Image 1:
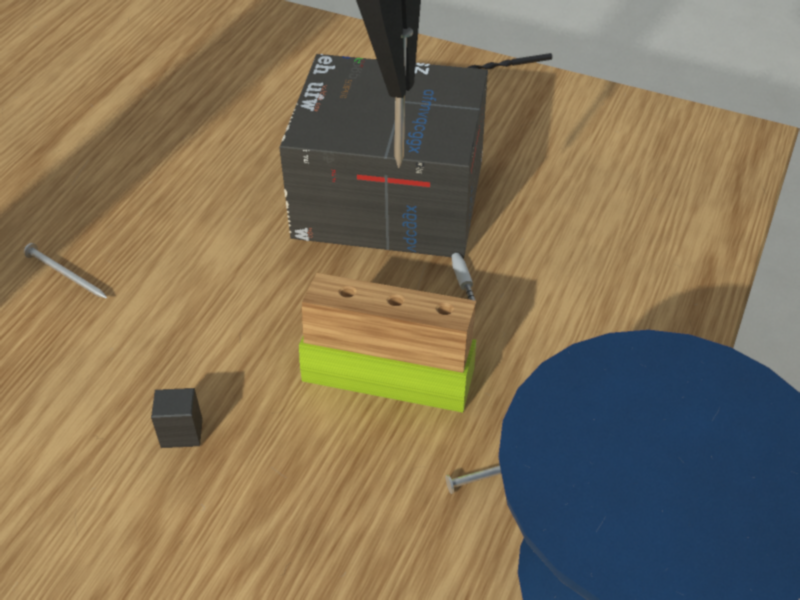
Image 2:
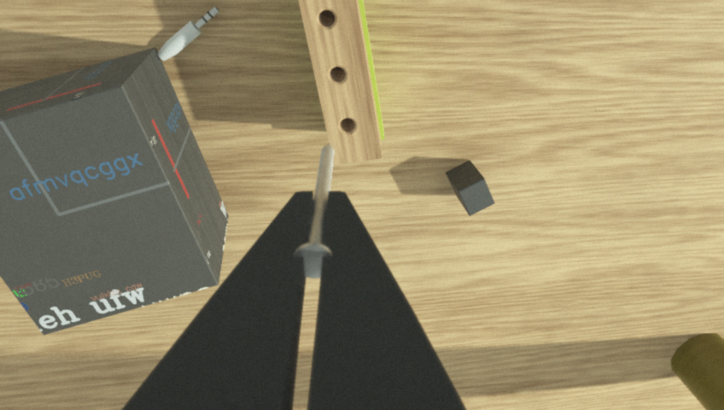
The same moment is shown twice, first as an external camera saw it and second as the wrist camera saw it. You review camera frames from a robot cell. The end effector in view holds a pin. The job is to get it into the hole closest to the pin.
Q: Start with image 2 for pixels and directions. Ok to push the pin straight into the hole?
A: Yes. It's lined up and straight, so slide it straight in.
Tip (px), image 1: [398, 167]
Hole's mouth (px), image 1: [395, 300]
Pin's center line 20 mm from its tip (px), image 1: [399, 126]
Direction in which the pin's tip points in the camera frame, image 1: [-0.02, 0.77, 0.63]
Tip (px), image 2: [328, 143]
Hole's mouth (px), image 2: [337, 75]
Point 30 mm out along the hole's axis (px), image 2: [334, 97]
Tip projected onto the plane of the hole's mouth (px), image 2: [337, 76]
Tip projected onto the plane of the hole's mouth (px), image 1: [394, 300]
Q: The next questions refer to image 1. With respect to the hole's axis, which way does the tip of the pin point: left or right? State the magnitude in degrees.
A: 1° right
